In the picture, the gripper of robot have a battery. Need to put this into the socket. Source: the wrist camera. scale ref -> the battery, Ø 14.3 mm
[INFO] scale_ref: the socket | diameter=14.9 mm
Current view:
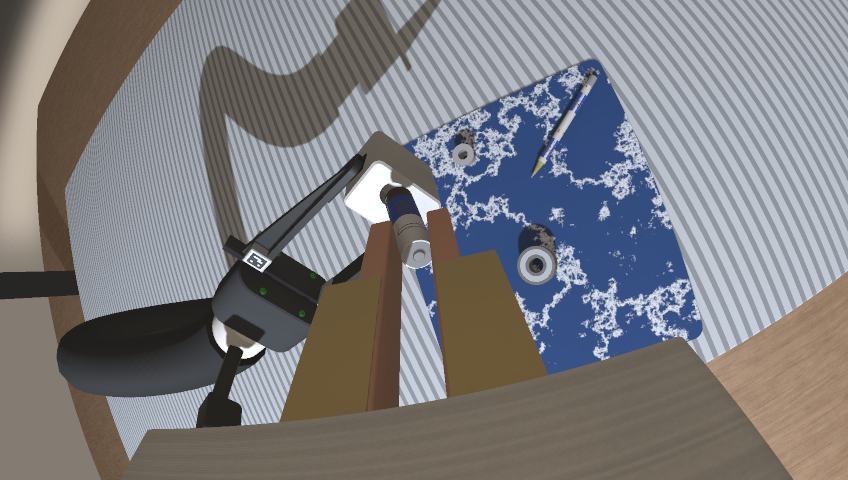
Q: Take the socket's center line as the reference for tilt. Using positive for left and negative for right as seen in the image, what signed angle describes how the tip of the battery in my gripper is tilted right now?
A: 7°
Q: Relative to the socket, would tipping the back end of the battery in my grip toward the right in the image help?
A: No
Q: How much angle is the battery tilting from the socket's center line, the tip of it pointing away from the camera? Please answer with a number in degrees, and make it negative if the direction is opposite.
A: 0
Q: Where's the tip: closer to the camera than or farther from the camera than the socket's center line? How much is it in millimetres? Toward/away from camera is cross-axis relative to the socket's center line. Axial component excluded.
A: 4.6 mm closer
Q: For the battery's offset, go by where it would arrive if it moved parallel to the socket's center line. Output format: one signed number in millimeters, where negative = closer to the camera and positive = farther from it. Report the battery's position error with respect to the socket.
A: -4.6
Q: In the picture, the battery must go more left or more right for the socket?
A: More left
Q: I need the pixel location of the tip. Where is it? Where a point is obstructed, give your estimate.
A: [398, 199]
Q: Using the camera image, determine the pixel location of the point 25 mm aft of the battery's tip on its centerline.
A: [407, 224]
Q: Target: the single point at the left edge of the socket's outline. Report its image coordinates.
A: [379, 196]
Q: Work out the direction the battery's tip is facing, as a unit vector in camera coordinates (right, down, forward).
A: [-0.21, -0.53, 0.82]
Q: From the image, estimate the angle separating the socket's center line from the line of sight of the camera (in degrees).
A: 27
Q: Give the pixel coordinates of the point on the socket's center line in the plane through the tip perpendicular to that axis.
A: [394, 207]
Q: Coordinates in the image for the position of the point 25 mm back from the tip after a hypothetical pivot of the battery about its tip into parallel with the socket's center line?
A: [401, 224]
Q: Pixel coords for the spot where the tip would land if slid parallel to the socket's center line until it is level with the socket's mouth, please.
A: [397, 186]
